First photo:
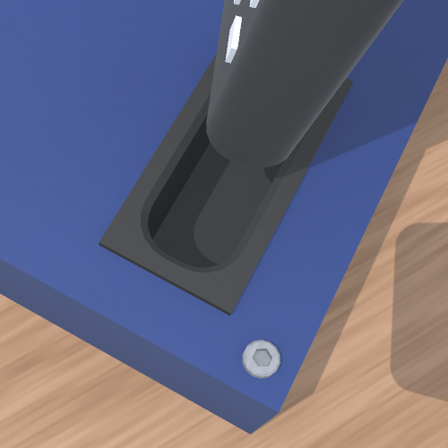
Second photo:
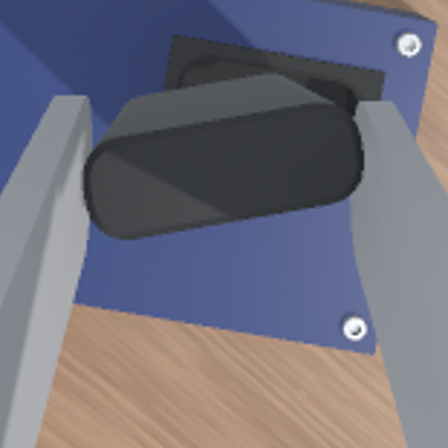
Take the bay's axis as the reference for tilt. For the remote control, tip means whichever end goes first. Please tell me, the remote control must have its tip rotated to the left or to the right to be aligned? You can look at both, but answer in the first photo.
To the right.
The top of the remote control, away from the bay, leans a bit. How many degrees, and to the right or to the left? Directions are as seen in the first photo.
5.9° to the right
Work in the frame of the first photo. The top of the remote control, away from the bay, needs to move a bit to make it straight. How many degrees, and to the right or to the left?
5.9° to the left
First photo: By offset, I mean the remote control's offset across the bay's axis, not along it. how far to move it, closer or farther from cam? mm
closer, 13.1 mm
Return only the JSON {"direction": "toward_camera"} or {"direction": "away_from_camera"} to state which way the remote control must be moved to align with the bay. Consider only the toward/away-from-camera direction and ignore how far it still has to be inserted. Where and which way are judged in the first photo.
{"direction": "toward_camera"}
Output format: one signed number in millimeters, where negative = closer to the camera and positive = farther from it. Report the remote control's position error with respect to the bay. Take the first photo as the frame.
13.1
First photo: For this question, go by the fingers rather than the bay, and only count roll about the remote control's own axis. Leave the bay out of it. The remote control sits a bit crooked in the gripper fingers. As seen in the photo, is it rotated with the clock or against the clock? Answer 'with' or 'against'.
against
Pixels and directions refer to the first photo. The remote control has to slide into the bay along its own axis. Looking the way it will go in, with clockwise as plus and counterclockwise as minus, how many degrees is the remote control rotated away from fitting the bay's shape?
-20.0°
